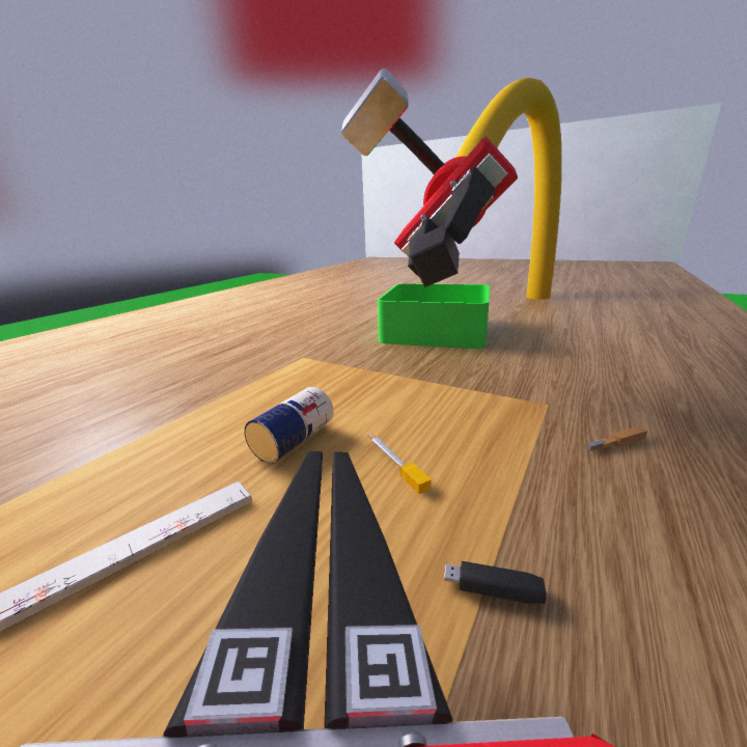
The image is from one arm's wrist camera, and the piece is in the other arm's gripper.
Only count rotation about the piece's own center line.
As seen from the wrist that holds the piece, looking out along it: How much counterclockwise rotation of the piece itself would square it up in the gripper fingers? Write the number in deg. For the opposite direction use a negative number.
-21.4
